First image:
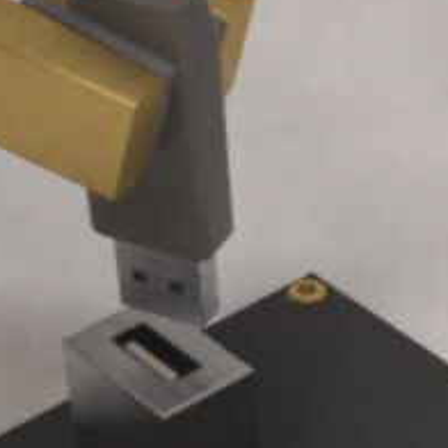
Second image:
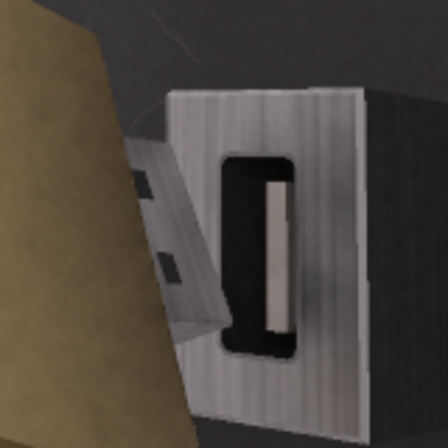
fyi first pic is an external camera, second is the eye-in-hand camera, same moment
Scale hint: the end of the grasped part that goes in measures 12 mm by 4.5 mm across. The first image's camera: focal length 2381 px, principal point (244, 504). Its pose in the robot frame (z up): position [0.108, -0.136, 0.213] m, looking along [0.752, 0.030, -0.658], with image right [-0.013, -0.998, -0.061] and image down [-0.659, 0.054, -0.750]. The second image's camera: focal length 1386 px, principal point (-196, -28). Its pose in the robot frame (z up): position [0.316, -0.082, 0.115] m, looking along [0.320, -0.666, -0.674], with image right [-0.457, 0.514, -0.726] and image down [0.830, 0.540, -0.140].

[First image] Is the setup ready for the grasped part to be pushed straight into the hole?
Not yet. Swing the grasped part's tail end 3 deg to the far side, pivoting on its tip. Turn it 23 deg clockwise, as seen from its tail end. Shift the grasped part 2 mm left and 1 mm to the near side. Then guide it straight in.
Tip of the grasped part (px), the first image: (170, 307)
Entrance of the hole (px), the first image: (156, 352)
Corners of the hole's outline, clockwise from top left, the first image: (109, 338), (143, 321), (203, 366), (170, 384)
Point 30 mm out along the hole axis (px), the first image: (134, 152)
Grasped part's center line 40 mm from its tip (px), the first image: (142, 34)
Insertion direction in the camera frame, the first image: [0.06, 0.75, 0.66]
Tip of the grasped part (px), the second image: (173, 242)
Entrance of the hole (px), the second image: (258, 255)
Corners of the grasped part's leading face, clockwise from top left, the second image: (116, 168), (172, 142), (236, 324), (174, 346)
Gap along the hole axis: 6 mm
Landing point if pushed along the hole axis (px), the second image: (224, 243)
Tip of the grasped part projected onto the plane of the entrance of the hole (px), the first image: (174, 346)

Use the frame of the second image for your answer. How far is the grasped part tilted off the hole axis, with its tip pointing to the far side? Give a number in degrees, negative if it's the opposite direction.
2
